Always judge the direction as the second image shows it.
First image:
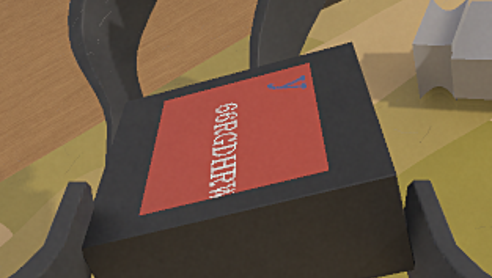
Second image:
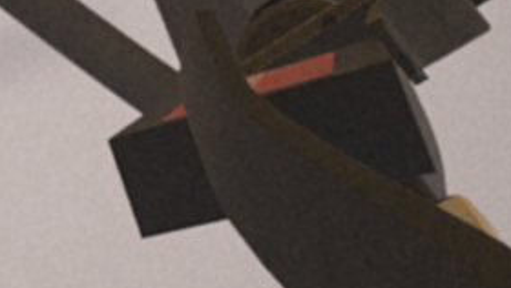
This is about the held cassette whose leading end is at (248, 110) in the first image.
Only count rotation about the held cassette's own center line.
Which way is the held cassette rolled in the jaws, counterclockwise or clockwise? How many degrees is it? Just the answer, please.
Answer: 16° clockwise
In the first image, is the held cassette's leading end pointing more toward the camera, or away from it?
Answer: away
